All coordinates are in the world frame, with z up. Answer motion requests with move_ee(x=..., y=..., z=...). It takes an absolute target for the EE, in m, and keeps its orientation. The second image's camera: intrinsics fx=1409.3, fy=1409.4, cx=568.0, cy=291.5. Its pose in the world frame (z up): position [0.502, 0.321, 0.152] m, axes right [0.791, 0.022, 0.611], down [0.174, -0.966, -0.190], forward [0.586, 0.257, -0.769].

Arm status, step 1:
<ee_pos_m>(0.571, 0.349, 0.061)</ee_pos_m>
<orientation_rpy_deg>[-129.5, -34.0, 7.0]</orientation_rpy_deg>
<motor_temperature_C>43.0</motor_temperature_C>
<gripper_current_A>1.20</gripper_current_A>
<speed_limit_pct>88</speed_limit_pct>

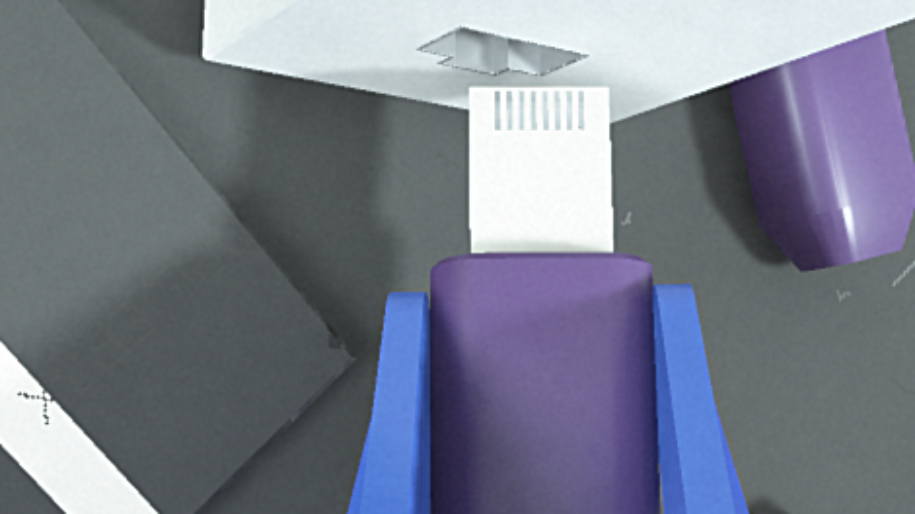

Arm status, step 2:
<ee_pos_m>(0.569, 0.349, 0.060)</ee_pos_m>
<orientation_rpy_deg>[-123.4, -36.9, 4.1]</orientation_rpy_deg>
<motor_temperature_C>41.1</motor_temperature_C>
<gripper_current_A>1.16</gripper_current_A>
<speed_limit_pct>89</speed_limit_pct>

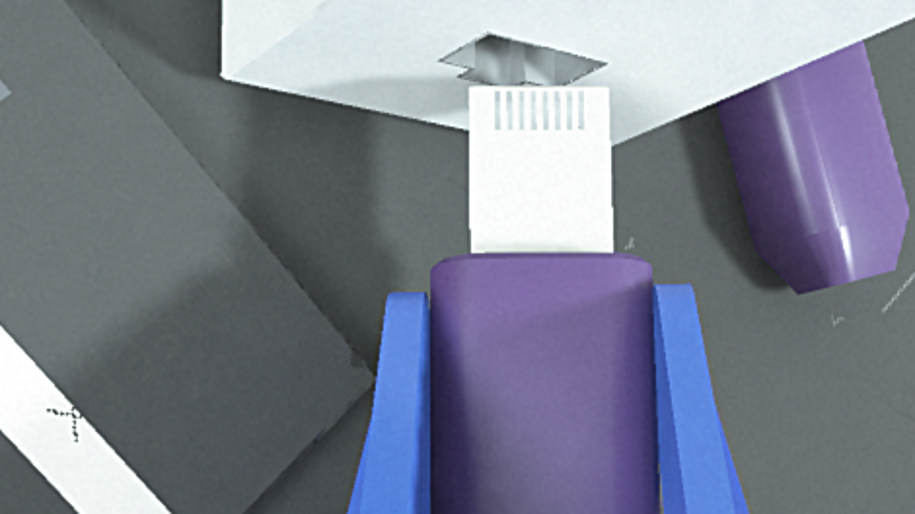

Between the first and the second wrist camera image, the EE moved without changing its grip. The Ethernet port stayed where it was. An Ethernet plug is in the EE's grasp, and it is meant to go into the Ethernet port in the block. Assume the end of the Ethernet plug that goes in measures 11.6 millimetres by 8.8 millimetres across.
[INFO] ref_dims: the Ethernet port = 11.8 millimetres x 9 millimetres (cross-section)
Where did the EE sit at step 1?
(0.571, 0.349, 0.061)
